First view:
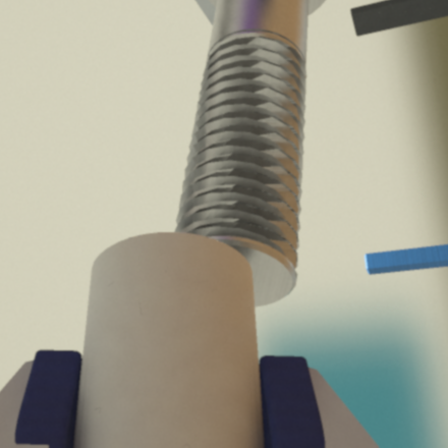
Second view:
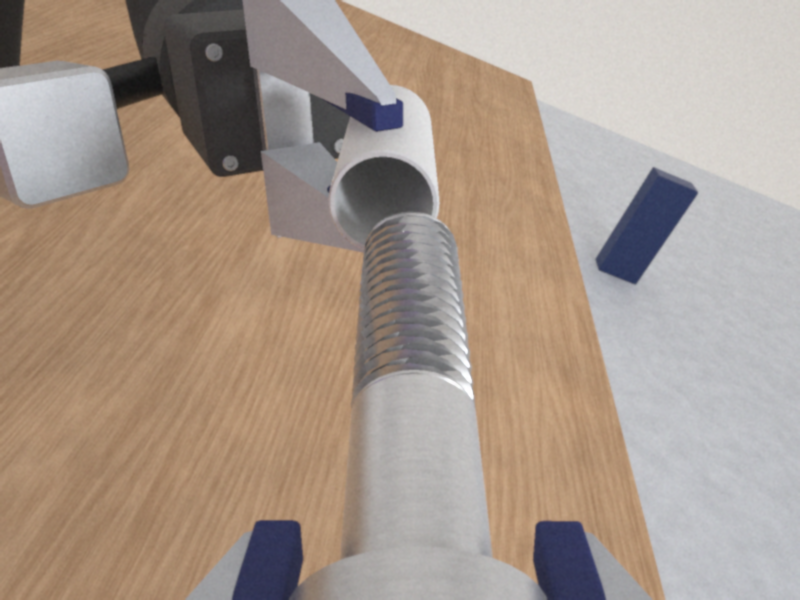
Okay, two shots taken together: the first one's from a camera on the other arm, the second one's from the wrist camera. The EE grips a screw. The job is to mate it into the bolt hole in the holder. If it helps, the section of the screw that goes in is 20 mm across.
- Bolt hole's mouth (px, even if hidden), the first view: (171, 274)
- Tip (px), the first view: (231, 277)
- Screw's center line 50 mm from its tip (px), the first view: (256, 58)
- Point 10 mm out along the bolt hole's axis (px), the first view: (172, 216)
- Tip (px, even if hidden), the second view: (410, 249)
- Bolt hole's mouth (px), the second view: (383, 204)
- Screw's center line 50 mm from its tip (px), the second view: (413, 433)
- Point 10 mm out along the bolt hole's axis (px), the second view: (382, 224)
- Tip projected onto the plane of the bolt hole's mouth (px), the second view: (410, 244)
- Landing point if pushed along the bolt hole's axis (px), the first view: (232, 293)

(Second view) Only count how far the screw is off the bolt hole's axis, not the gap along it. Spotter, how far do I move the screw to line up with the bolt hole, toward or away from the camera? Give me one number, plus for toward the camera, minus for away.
+8.8 mm

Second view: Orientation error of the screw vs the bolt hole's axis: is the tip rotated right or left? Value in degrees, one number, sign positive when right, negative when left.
-1

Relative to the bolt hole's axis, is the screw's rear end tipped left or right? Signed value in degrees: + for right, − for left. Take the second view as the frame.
1

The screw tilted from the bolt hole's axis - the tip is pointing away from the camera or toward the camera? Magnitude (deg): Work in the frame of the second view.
Toward, 8 deg

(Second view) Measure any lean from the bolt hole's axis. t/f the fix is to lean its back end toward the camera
true

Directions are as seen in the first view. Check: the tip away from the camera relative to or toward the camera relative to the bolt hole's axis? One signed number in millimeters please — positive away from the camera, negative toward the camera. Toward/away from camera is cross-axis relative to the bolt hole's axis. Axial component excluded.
5.8

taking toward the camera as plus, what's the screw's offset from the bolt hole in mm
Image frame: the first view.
-5.8 mm

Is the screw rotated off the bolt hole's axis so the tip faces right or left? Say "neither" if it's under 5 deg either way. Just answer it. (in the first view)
Left

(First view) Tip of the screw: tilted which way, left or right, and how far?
8° to the left
